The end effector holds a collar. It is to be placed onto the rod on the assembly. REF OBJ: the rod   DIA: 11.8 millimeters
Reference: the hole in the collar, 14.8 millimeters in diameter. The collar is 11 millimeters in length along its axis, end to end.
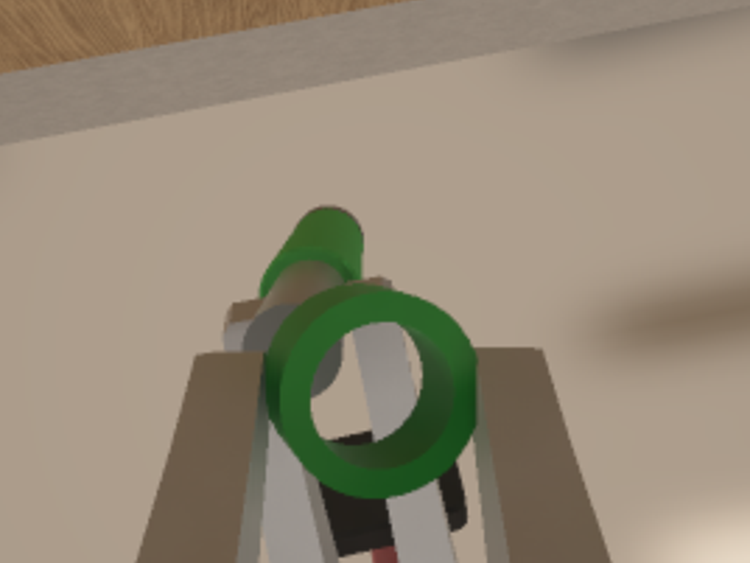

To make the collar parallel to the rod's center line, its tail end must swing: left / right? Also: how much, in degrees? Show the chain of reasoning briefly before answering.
Leading end at (357, 378)
10 mm back along its center line: (382, 395)
If it were straight, that would be at (356, 403)
The difference has a component of 26.0 px right
At about 10.08 px/mm, that's 26.0 / 10.08 = 2.6 mm
Its tail end leans asin(2.6 / 10) = 15° that way, so its leading end points left
Answer: 15° left
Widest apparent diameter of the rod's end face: 101 px
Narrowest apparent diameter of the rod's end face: 98 px
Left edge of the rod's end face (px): (241, 353)
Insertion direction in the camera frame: [-0.02, -0.22, 0.98]
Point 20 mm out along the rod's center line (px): (277, 397)
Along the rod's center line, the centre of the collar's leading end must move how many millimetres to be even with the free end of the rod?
Unclear from nearly end-on: roughly 5 to 18 mm. A look from the side would help.
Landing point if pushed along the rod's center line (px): (357, 361)
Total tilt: 15°
